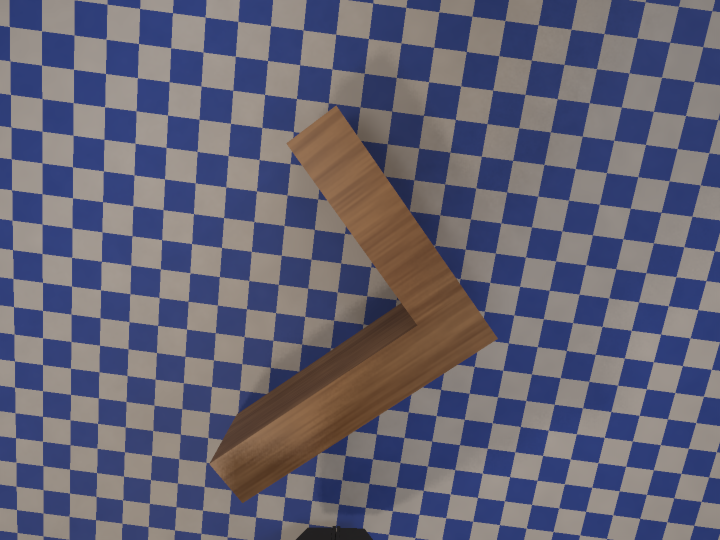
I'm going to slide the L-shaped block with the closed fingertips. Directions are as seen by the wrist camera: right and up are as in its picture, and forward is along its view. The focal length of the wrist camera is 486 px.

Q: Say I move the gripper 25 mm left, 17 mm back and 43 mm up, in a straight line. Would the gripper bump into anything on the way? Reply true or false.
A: true

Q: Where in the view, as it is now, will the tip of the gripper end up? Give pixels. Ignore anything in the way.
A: (245, 415)
